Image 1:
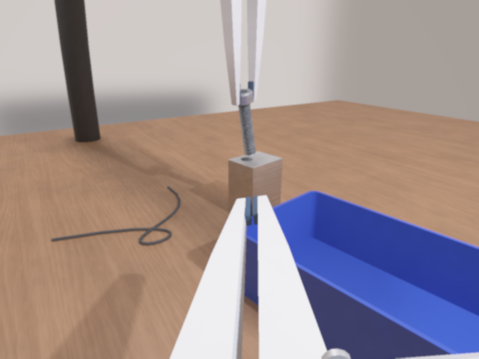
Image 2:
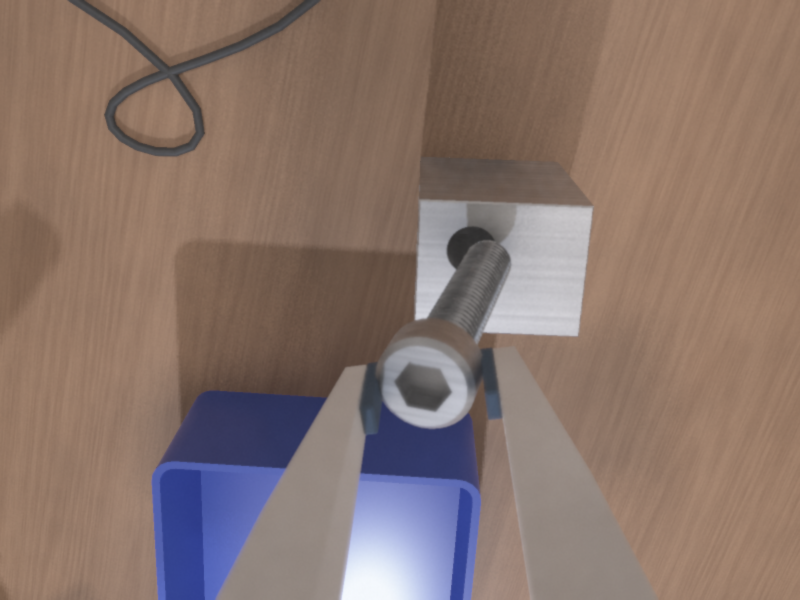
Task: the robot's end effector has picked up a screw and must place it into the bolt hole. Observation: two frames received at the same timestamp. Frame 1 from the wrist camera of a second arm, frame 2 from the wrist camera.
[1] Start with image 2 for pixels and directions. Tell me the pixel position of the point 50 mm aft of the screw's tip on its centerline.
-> (442, 350)

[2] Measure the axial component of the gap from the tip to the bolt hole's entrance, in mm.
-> 5.9 mm

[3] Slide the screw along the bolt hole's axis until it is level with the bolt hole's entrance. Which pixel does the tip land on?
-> (486, 255)

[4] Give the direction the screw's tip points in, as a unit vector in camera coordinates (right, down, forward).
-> [0.28, -0.38, 0.88]

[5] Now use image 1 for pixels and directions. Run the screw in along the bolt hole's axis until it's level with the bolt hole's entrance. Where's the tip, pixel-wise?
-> (250, 158)

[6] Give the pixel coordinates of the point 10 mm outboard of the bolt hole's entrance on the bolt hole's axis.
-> (246, 149)

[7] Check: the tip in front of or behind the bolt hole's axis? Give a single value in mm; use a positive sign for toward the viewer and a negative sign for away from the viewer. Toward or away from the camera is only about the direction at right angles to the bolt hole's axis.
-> -2.1

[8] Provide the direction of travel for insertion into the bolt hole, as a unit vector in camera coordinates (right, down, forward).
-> [0.00, 0.94, 0.35]

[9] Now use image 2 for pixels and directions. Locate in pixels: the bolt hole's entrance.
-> (471, 250)

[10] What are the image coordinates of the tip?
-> (488, 261)

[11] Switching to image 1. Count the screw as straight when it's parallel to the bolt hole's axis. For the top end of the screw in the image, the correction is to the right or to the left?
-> right

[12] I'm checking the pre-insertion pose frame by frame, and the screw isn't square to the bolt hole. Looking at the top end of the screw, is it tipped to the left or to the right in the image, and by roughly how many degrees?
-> To the left, about 7°

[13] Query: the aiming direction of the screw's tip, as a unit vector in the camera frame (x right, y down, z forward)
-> [0.13, 0.83, 0.54]

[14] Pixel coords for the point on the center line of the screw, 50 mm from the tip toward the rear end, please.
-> (244, 107)

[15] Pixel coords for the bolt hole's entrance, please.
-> (246, 159)

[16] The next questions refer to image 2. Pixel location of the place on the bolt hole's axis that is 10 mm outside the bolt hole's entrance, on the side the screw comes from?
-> (473, 262)

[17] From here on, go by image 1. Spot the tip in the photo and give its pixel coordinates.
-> (250, 153)

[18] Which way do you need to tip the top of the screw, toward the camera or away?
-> away

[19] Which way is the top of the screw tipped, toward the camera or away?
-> toward
